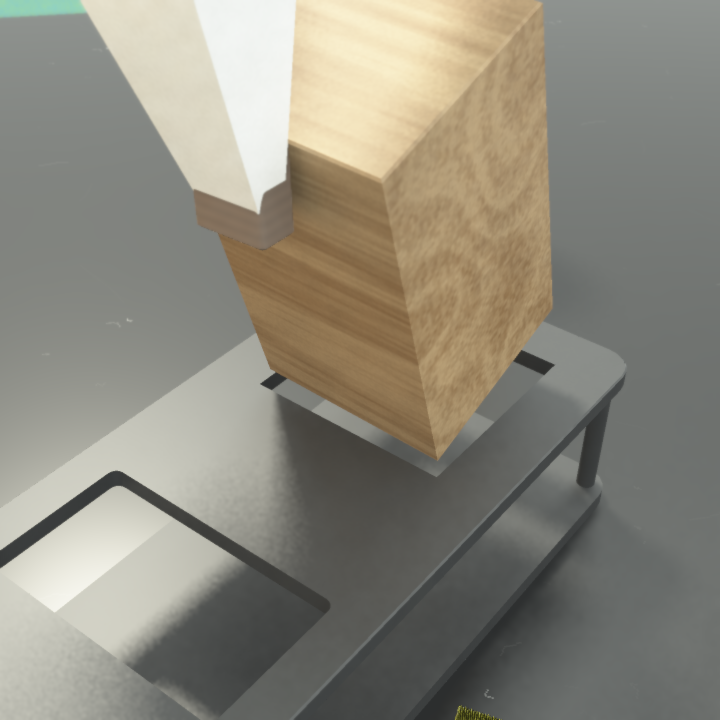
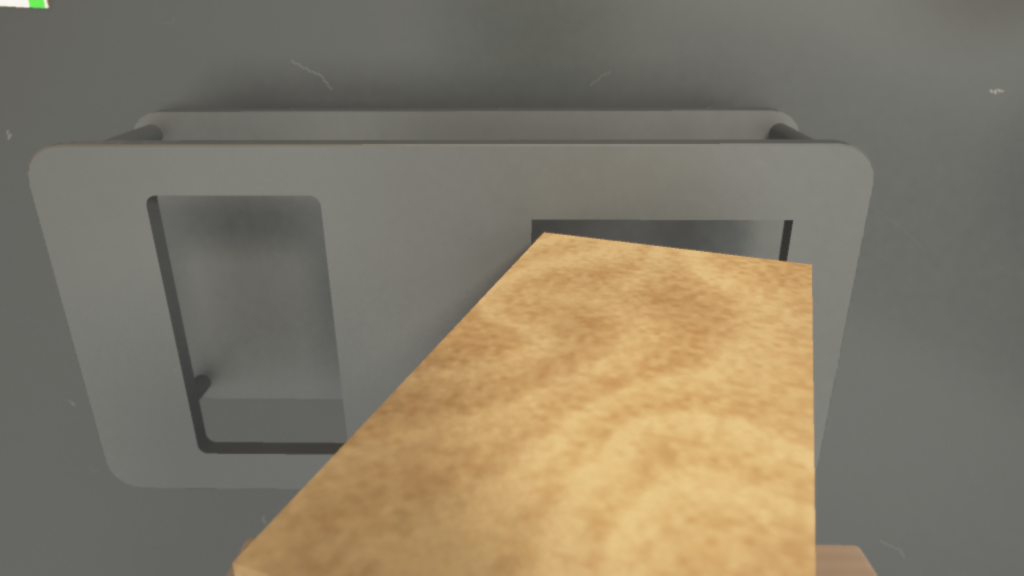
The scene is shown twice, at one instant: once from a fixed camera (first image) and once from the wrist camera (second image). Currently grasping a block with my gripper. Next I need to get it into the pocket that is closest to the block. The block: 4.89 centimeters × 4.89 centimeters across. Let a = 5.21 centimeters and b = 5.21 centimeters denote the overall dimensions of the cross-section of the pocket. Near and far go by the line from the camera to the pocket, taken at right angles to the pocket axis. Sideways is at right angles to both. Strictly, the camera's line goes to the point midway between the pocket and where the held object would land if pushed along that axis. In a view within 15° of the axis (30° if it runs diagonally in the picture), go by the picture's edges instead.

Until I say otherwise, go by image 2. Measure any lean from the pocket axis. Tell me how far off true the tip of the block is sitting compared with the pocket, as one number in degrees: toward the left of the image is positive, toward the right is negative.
-19°
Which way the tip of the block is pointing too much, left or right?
It points too much to the right.
